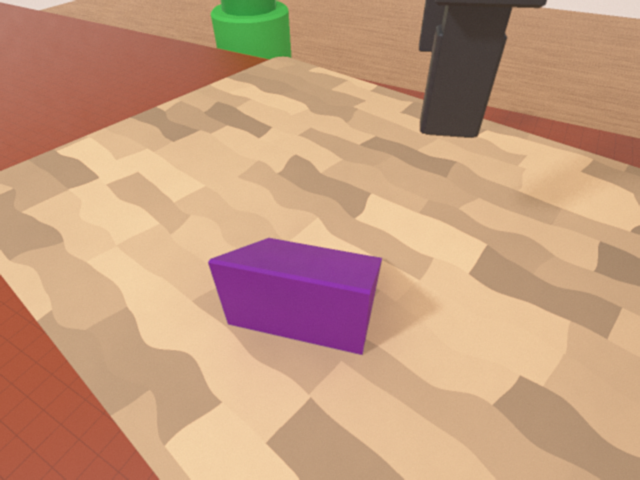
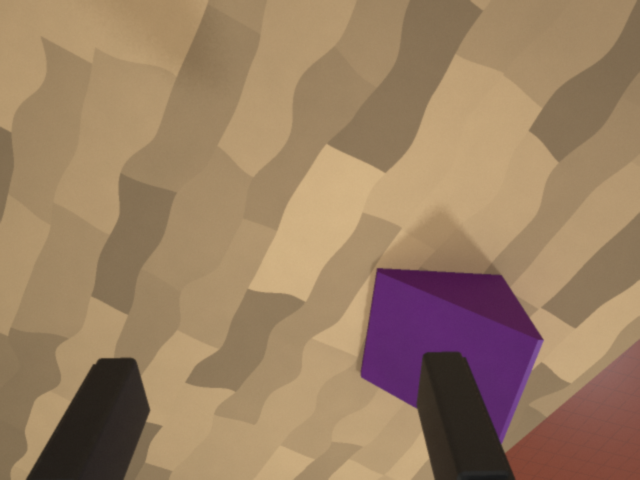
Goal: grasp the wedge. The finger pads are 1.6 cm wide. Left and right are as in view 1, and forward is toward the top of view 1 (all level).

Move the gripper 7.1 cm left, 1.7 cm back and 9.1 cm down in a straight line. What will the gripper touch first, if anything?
The wedge
